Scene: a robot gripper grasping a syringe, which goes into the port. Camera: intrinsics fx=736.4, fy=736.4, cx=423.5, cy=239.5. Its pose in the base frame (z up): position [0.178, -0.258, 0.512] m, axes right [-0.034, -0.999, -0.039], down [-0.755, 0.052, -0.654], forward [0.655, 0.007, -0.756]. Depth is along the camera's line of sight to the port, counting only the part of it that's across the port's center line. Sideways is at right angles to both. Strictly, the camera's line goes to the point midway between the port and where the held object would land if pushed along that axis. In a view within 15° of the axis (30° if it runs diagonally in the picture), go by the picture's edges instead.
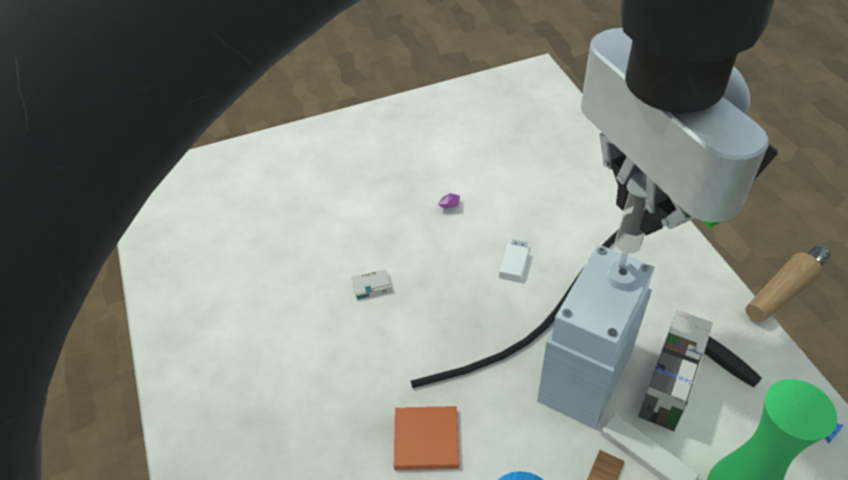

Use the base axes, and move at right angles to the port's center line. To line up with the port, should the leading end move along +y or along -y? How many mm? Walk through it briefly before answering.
Move right ≈ 2.2 mm, along [-0.39, -0.92, 0.00]
Move to the far side ≈ -3.4 mm, along [0.92, -0.39, 0.00]
y: 2.2 × -0.92 + -3.4 × -0.39 = -0.7 mm
Answer: 0.7 mm -y

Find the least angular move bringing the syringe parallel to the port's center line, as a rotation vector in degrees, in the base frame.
[-4, -5, 0]

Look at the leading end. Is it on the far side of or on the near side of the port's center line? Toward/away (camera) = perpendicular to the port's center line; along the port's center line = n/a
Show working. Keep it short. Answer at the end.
Leading end at [621, 266], port at [623, 271]
Gap along the axis ≈ 0.4 mm
Pushed straight in, it lands at [620, 267]
Its miss has a component of 3.9 px to the far side
Scale that way ≈ 1.14 px/mm
Offset = 3.9 / 1.14 = 3.4 mm
Answer: far side

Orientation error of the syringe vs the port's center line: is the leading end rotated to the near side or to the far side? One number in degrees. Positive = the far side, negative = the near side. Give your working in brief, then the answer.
If it were straight, the syringe would be seen about 40° from end-on
It's seen about 47° from end-on
Its top leans 47 - 40 = 7° to the far side, so its leading end points to the near side
Answer: -7

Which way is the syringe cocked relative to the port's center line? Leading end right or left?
left

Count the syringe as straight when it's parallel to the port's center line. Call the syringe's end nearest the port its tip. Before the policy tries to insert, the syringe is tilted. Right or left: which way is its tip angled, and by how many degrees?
Left, 2 degrees

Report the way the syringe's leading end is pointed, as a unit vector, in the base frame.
[-0.09, 0.07, -0.99]

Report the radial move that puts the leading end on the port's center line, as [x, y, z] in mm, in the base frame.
[-4.0, -0.7, 0.0]

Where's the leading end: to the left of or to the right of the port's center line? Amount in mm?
2.2 mm left

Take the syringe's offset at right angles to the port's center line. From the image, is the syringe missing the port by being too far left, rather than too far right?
Yes

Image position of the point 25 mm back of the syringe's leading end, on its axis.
[629, 240]

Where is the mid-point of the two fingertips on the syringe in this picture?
[638, 216]

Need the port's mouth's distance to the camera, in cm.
51.2 cm

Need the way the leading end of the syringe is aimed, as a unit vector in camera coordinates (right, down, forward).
[-0.03, 0.72, 0.69]

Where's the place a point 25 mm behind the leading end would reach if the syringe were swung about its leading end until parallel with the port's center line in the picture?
[627, 242]
